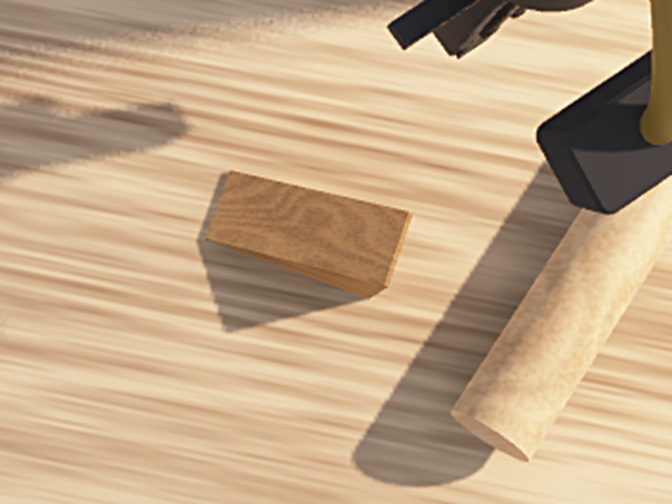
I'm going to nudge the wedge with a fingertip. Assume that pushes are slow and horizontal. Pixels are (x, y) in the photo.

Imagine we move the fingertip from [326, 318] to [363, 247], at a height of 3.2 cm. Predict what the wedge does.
It slides, and turns counterclockwise by about 30° (seen from above).
